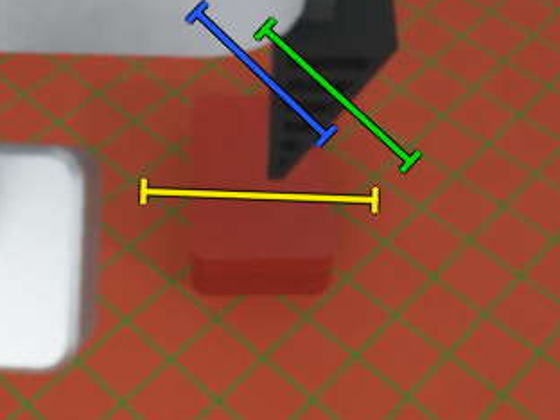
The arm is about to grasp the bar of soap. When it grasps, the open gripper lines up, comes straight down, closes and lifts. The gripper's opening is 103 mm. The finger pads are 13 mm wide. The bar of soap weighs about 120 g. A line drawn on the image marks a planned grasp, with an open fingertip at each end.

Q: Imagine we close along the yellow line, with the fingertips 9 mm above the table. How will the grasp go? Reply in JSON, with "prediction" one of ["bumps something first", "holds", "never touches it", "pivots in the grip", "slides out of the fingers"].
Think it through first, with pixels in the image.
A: Open fingertips: (143, 191) and (375, 200)
Way in: clear.
The fingers overlap it by 18 mm from their tips.
Width at the pads: 59 mm
Once gripped, the pads press on it head-on.
Weight: about 120 g
Center of mass: (258, 190), 1 mm horizontally from the middle of where it's gripped
The pads can hold that.
Answer: {"prediction": "holds"}
